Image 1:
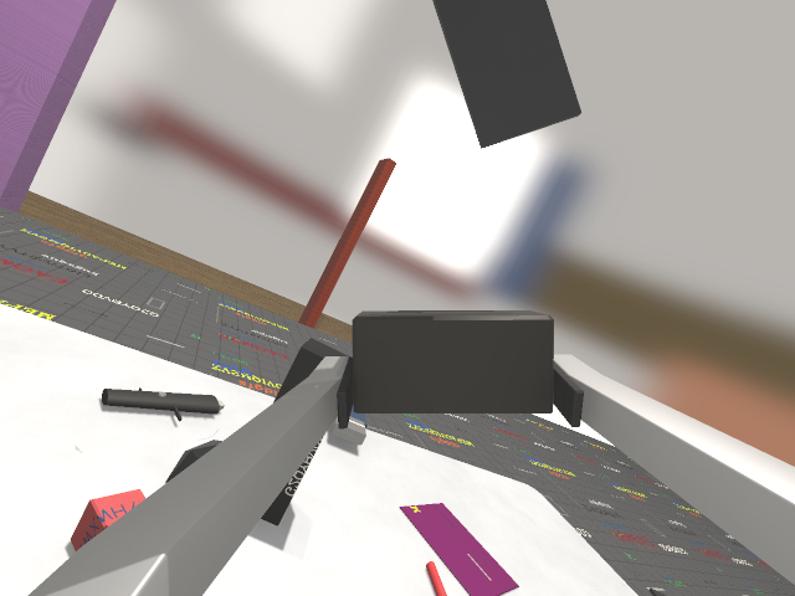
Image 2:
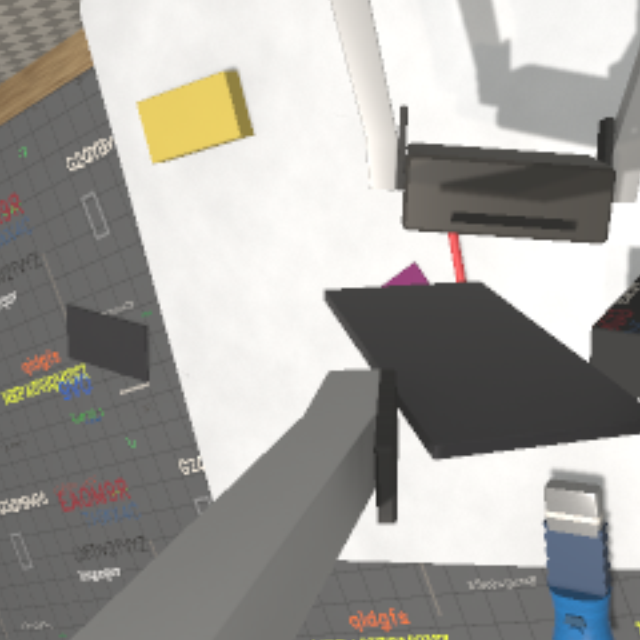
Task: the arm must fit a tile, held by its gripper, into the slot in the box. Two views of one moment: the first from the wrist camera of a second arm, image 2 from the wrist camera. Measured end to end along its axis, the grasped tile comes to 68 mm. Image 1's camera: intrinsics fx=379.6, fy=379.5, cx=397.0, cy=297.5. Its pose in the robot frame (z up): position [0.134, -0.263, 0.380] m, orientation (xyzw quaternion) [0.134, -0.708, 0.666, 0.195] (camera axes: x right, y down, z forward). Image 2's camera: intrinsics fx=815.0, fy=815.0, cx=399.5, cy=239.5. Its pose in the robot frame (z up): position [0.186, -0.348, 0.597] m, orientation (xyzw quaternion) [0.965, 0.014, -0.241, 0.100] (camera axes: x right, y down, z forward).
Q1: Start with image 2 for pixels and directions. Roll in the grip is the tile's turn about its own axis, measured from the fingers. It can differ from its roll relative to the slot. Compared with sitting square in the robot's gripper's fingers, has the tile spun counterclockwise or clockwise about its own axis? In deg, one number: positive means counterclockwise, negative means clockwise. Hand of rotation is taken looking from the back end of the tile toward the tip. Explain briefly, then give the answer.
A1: Across its tip, its midline runs from (323, 294) to (479, 285)
Square in the fingers, that would run from (323, 301) to (479, 278)
So it's rolled about 5° clockwise
So: -5

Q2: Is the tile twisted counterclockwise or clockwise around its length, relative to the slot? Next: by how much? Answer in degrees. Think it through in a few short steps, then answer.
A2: Across its tip, its midline runs from (323, 294) to (479, 285)
Matched to the slot, that would run from (323, 291) to (479, 287)
So it's rolled about 2° counterclockwise
So: counterclockwise, 2°

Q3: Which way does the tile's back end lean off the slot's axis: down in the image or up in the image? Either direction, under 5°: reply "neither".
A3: neither

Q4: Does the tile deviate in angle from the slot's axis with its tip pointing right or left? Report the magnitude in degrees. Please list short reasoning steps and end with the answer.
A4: Tip at (403, 289)
50 mm back along its center line: (500, 385)
If it were straight, that would be at (402, 381)
The difference has a component of 98.4 px right
At about 6.32 px/mm, that's 98.4 / 6.32 = 15.6 mm
Its back end leans asin(15.6 / 50) = 18° that way, so its tip points left
So: left, 18°

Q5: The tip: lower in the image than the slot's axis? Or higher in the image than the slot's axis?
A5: lower

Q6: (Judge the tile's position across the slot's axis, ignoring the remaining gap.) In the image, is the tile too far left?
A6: Yes

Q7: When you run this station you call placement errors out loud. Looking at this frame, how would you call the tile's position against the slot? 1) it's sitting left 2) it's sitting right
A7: 1
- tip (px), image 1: (531, 131)
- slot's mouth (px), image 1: (440, 311)
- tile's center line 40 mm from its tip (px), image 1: (494, 17)
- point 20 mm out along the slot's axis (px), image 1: (440, 252)
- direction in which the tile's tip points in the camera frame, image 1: [0.32, 0.95, 0.03]
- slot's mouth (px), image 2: (514, 221)
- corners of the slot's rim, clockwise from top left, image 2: (451, 211), (577, 220), (576, 231), (450, 222)
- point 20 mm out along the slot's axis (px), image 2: (523, 237)
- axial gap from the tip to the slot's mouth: 61.1 mm
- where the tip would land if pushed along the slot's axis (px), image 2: (404, 228)
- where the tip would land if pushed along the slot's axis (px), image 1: (529, 309)
